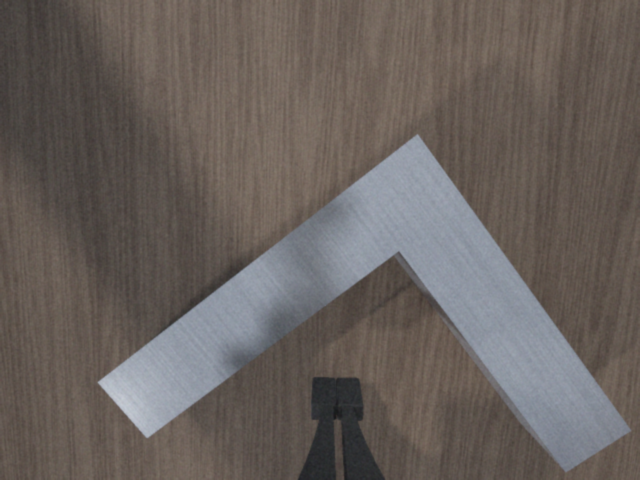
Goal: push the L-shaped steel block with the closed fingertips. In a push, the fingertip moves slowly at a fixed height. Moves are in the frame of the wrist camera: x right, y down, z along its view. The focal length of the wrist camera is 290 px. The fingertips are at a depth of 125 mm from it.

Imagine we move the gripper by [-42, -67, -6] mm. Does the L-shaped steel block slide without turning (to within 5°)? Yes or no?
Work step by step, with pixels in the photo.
The push goes from [335, 384] to [234, 228].
In the photo, it goes mostly up.
The center of mass is at [370, 304].
The push's line passes left of the center of mass.
Pushing up, left of the center of mass, turns it clockwise.
Answer: No

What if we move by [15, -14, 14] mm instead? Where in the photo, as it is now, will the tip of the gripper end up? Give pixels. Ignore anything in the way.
[365, 339]

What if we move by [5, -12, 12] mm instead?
[344, 346]

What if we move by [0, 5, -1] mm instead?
[336, 396]

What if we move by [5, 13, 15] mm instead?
[344, 396]
